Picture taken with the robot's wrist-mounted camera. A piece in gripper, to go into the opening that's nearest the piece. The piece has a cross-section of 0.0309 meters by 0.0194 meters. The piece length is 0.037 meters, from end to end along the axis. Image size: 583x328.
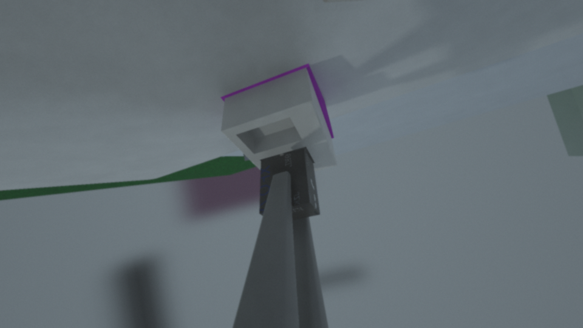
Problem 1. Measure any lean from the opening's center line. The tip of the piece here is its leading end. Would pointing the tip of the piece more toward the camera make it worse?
No
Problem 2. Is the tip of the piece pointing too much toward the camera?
No
